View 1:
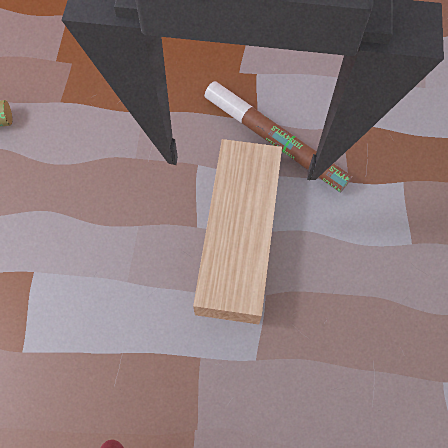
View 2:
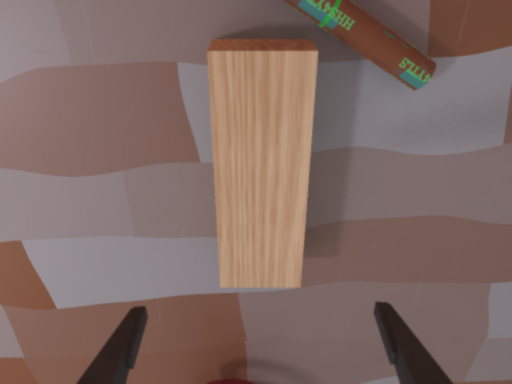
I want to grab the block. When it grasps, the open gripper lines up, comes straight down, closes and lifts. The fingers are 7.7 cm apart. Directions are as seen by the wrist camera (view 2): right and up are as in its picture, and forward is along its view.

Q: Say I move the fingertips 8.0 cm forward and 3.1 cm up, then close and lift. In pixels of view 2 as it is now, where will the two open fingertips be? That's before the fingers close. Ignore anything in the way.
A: (186, 209) and (331, 207)

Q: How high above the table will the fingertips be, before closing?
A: 2.2 cm

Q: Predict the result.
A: It's held firmly, and lifts cleanly.
